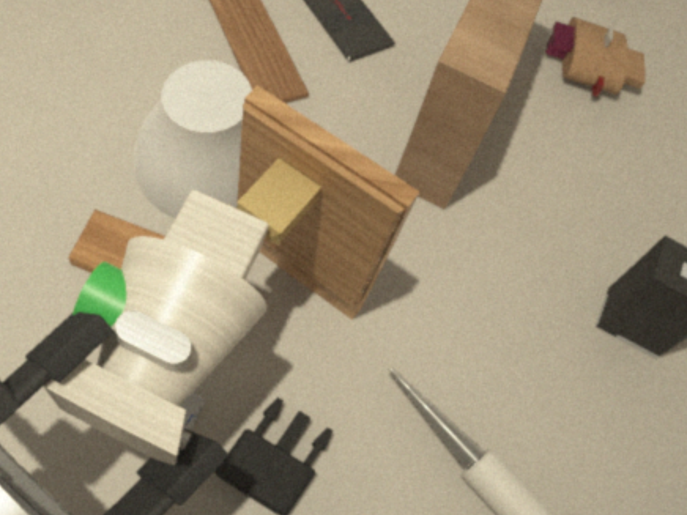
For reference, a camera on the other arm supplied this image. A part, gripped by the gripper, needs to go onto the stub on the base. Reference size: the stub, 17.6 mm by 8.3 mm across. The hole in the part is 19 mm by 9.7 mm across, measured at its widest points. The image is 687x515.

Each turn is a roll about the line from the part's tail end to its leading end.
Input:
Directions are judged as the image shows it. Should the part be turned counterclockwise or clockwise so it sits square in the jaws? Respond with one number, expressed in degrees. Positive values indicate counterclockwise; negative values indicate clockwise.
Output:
-29.9
